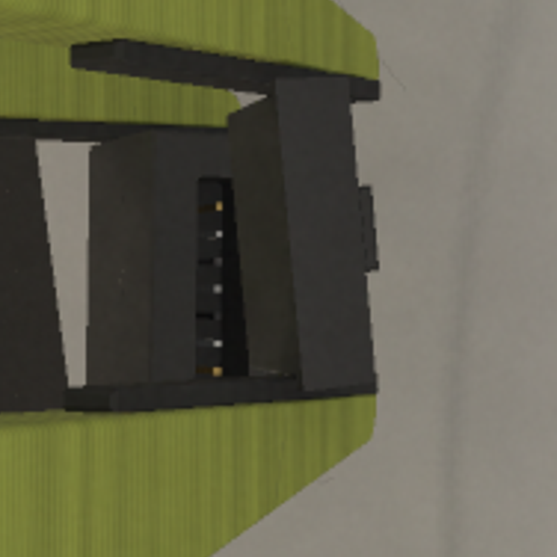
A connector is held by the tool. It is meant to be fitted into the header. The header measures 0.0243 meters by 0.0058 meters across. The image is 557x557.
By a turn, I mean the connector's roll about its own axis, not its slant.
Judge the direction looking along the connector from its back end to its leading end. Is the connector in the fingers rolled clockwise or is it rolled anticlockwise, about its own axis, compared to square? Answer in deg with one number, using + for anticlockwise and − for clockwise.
5.9

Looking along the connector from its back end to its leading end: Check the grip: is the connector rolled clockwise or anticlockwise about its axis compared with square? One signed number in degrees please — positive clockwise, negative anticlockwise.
-5.9

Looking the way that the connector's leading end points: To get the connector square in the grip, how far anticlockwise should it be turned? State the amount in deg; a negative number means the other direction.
-5.9

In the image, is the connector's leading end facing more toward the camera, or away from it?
Away

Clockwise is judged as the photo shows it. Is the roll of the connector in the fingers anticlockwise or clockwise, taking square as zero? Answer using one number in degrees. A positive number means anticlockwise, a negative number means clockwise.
5.9
